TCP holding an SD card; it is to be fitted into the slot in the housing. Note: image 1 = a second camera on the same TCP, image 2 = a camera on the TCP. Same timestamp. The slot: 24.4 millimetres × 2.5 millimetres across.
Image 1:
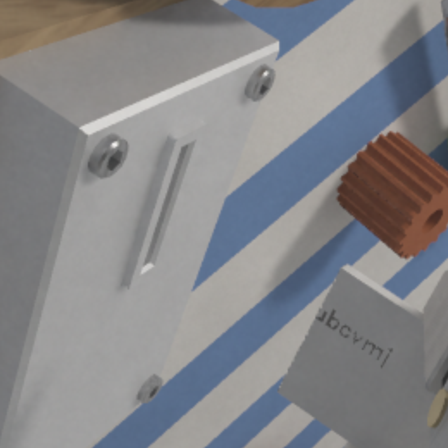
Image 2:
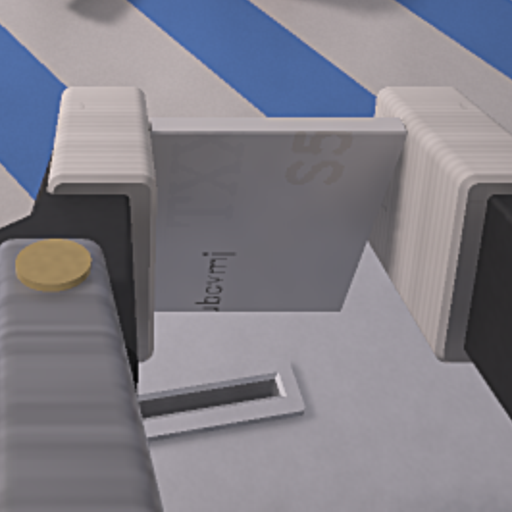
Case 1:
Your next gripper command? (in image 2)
Twist the SD card 9.0° counterclockwise, as seen from its rear end. Move the SD card 3 mm left and 1 mm to the far side. Then slide it straight in.
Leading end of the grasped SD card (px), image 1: (310, 329)
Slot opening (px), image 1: (167, 209)
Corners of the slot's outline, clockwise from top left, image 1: (182, 149), (192, 144), (152, 264), (143, 270)
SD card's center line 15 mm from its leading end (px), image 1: (393, 385)
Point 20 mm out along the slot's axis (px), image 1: (270, 278)
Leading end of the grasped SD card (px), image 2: (239, 304)
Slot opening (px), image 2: (199, 398)
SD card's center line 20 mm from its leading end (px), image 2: (260, 202)
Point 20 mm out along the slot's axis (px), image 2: (211, 329)
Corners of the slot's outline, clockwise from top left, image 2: (117, 402), (275, 376), (281, 393), (120, 420)
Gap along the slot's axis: 30 mm
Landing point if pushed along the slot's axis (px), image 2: (216, 411)
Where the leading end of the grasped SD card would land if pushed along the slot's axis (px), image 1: (155, 224)
